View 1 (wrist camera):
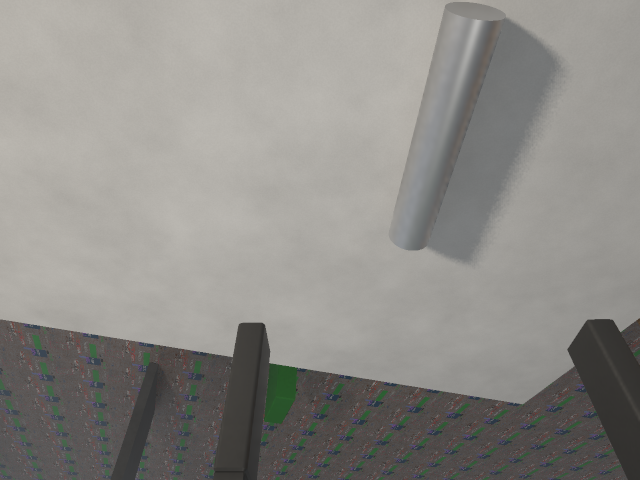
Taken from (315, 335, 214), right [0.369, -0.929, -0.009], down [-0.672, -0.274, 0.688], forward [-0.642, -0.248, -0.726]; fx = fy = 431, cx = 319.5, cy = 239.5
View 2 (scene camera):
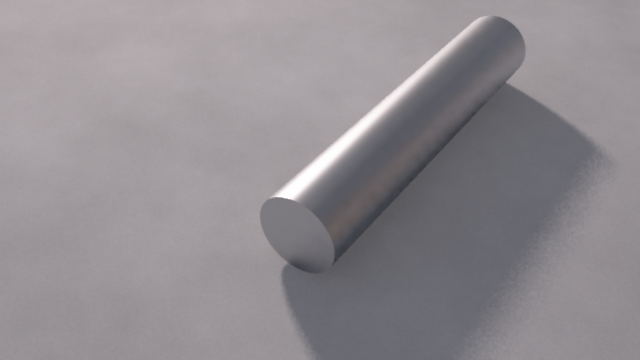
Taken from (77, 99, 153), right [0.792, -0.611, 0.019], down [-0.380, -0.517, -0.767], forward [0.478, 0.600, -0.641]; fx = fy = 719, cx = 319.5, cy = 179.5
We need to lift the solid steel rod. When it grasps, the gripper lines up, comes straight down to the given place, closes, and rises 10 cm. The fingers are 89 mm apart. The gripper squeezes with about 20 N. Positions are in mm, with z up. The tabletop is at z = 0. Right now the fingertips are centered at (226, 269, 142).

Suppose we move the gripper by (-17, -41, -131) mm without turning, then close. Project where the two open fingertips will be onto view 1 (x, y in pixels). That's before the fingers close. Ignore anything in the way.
(350, 170) and (510, 167)

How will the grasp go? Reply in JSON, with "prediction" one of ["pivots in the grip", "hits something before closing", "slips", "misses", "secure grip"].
{"prediction": "secure grip"}
